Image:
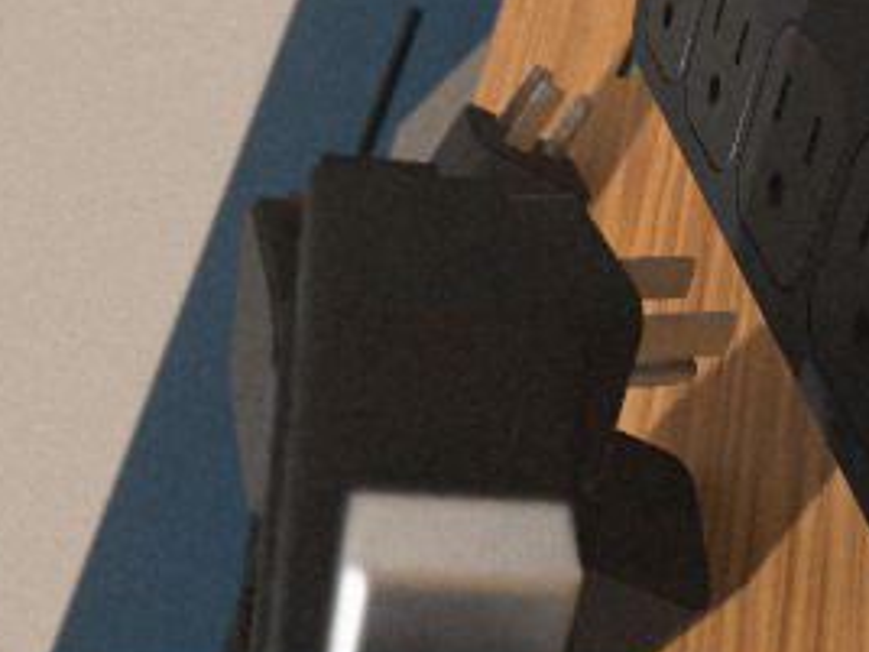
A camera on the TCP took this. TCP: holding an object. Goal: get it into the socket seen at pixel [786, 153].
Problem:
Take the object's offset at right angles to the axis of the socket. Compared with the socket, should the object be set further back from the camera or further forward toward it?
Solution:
Further forward
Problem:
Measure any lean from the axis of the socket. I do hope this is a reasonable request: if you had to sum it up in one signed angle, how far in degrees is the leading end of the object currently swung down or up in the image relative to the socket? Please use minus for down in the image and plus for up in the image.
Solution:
+5°
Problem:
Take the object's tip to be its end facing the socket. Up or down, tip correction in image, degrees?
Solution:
Down 5°
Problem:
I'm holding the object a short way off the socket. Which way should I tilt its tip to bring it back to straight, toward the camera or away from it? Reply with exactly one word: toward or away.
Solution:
toward
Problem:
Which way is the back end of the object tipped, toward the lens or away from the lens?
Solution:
Toward the lens
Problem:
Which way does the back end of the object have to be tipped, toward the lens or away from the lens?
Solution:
Away from the lens
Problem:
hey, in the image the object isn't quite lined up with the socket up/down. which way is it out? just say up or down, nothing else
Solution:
down
